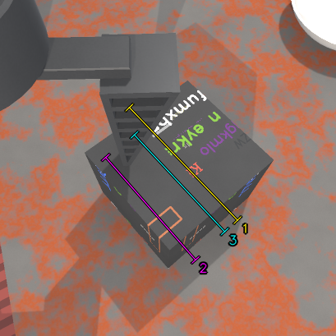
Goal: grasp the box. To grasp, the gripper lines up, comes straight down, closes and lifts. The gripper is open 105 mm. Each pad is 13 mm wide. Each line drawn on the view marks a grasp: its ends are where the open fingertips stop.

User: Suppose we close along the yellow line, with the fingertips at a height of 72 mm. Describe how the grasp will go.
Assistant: The fingers miss it, and close on air.
